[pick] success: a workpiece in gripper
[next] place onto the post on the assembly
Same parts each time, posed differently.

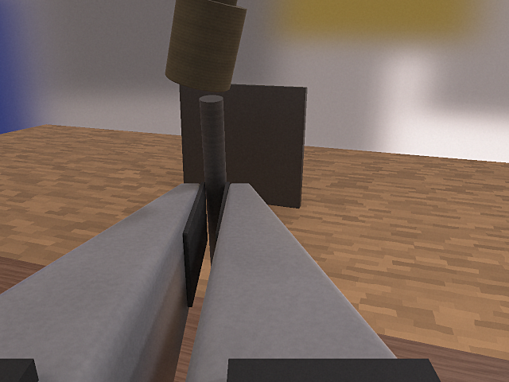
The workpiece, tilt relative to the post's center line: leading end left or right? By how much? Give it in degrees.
14° left
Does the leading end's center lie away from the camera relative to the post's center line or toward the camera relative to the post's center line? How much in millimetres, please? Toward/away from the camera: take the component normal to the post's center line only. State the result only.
11.3 mm toward
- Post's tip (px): (211, 98)
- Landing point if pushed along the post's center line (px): (199, 114)
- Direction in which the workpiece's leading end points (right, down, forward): [-0.24, 0.87, 0.42]

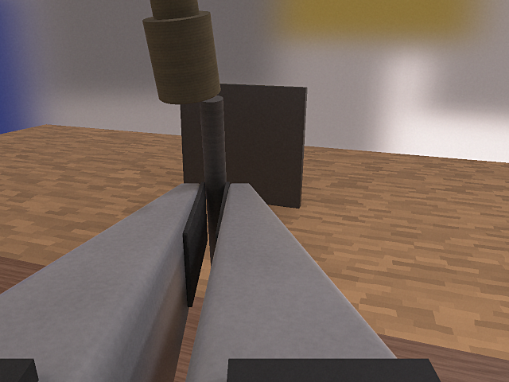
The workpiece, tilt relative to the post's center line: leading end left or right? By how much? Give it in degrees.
5° right
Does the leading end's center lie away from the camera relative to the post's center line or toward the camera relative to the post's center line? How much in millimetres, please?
8.0 mm toward
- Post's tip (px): (211, 98)
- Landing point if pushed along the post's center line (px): (191, 110)
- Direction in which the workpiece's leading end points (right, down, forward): [0.09, 0.86, 0.50]

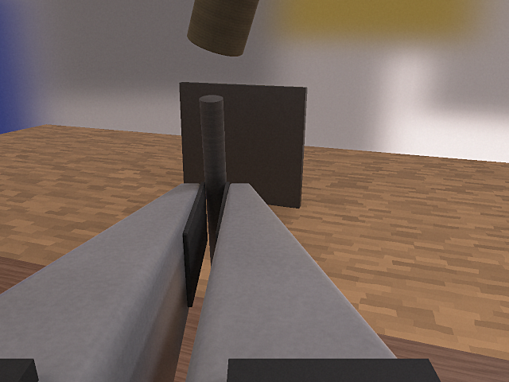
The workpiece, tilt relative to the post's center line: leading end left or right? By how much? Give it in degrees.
18° left
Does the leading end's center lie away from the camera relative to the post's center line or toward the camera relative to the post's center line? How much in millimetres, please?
3.2 mm away
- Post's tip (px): (211, 98)
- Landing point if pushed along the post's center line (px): (217, 94)
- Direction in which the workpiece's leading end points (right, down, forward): [-0.31, 0.80, 0.52]

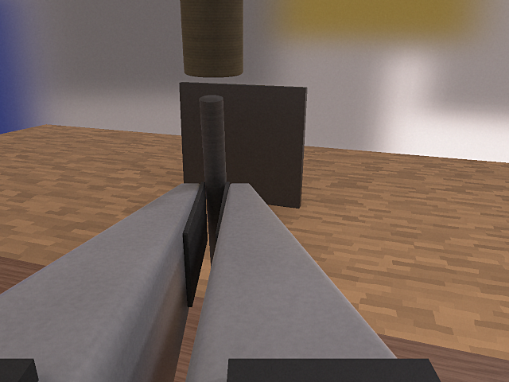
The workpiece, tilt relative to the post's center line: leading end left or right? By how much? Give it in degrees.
1° left
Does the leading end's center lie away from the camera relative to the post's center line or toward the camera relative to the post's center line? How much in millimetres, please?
1.2 mm toward
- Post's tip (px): (211, 98)
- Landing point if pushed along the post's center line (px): (215, 100)
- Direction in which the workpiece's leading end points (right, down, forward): [-0.01, 0.91, 0.41]
